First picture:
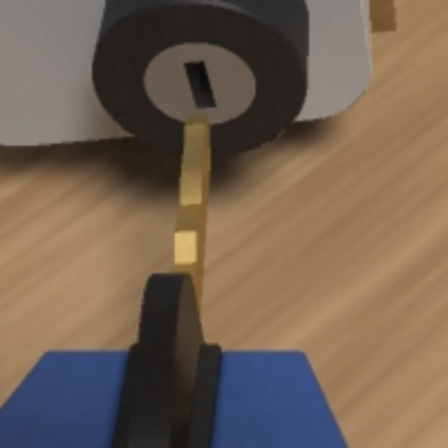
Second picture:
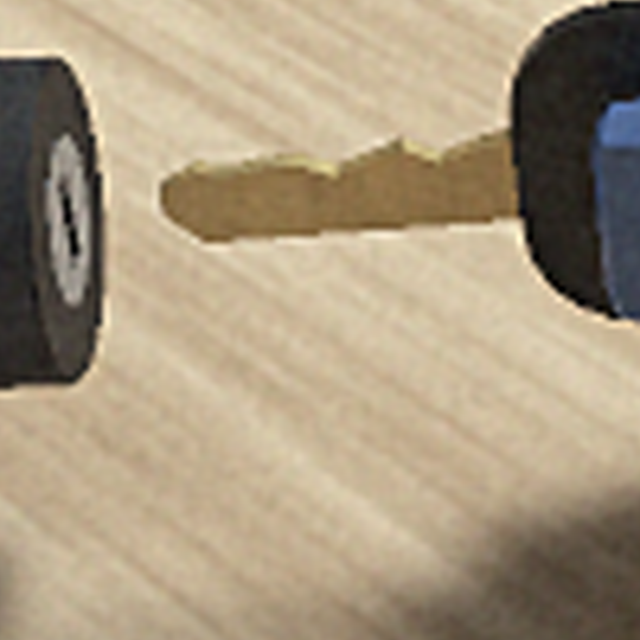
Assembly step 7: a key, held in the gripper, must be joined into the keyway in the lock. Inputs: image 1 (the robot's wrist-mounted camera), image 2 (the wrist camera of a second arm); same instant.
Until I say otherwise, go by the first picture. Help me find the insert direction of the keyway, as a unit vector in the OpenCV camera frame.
[-0.03, -0.70, 0.71]
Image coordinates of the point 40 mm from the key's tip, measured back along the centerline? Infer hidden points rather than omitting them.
[175, 430]
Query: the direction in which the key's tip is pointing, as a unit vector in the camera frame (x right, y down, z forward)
[-0.06, -0.69, 0.72]
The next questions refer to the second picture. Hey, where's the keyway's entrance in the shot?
[68, 220]
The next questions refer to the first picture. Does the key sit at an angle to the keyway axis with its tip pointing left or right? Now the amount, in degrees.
left, 2°
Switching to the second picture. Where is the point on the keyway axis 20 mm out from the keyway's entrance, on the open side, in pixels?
[318, 207]
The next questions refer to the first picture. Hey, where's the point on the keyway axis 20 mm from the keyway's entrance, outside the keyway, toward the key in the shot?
[185, 210]
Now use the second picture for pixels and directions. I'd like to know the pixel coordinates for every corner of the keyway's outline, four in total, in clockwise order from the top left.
[63, 170], [79, 253], [74, 270], [58, 187]
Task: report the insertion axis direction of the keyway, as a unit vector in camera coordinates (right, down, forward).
[-0.97, 0.06, 0.22]
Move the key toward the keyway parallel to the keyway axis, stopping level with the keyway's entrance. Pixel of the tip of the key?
[68, 202]
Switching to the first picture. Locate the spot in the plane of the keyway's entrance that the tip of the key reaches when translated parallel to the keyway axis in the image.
[204, 77]
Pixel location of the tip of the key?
[198, 121]
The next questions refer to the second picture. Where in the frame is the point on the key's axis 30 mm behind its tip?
[544, 168]
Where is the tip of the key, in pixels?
[162, 197]
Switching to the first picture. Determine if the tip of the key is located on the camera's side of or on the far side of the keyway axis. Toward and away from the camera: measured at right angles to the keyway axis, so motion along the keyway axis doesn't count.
camera's side
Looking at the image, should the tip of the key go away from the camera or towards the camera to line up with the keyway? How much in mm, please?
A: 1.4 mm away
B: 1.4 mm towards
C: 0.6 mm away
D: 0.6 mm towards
A
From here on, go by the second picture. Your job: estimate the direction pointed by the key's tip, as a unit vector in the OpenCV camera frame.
[-0.98, 0.08, 0.20]
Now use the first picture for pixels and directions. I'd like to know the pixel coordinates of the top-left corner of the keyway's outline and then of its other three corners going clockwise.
[182, 62], [204, 60], [217, 107], [196, 108]
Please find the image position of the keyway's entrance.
[200, 85]
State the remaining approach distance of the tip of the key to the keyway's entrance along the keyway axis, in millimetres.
7.7 mm
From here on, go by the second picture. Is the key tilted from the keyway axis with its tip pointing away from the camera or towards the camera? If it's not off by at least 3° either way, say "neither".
neither
